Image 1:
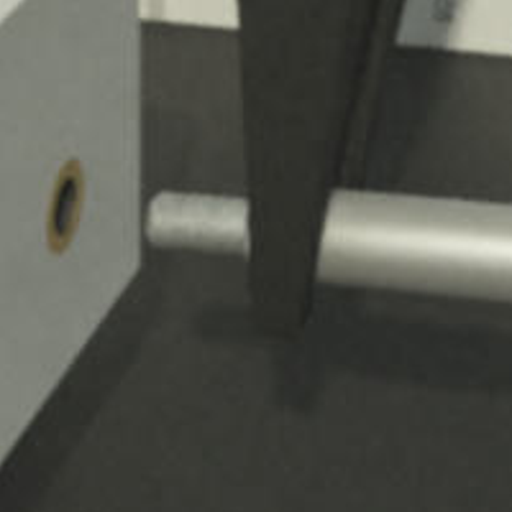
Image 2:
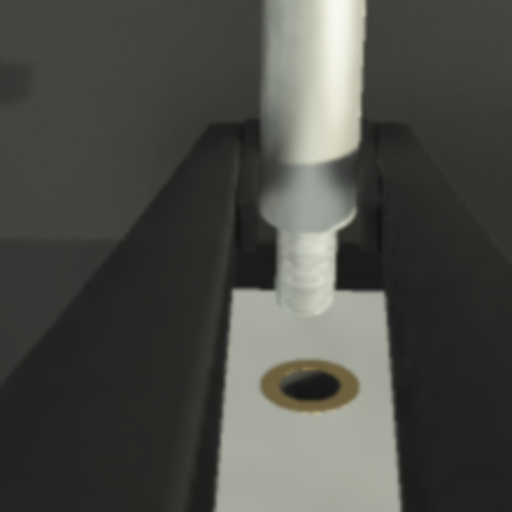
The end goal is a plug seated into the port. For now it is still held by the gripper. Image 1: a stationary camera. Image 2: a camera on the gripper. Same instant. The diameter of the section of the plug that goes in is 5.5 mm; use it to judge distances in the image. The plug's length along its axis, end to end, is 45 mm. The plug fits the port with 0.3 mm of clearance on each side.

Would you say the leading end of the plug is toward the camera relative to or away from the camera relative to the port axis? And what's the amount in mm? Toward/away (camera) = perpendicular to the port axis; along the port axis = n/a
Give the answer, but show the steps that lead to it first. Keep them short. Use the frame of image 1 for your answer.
Image 1: tip at (153, 219), port at (65, 206)
Image 2: tip at (304, 304), port at (310, 385)
Let g be the gap along the axis, d the offset away from image 1's camera, and s the offset downward in image 1
s ≈ -0.3 mm
In image 1 it looks 8.6 mm out along the axis: 0.94 g + 0.34 d = 8.6
In image 2 it looks -0.6 mm across the axis (right is positive): -0.84 d + 0.54 s = -0.6
Solving: g = 9.0 mm, d = 0.5 mm
=> away, 0.5 mm
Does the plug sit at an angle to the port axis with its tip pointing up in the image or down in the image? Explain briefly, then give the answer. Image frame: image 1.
Tip at (153, 219)
30 mm back along its center line: (460, 249)
If it were straight, that would be at (460, 278)
The difference has a component of 28.4 px up in the image
At about 10.91 px/mm, that's 28.4 / 10.91 = 2.6 mm
Its back end leans asin(2.6 / 30) = 5° that way, so its tip points down in the image
=> down
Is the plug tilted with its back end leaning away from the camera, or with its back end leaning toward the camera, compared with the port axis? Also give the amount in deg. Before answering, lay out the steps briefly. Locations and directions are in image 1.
If it were straight, the plug would be seen about 73° from end-on
It's seen about 69° from end-on
Its back end leans 73 - 69 = 4° toward the camera, so its tip points away from the camera
=> toward, 4°
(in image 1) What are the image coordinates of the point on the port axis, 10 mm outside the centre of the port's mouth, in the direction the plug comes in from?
(161, 225)
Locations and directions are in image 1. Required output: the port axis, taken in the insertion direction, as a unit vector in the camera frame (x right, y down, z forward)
[-0.92, -0.17, 0.34]
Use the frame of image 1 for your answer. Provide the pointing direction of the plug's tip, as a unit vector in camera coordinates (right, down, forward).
[-0.91, -0.08, 0.41]
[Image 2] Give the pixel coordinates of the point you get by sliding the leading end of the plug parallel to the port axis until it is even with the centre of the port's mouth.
(303, 385)
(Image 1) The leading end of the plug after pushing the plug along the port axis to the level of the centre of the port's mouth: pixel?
(67, 203)
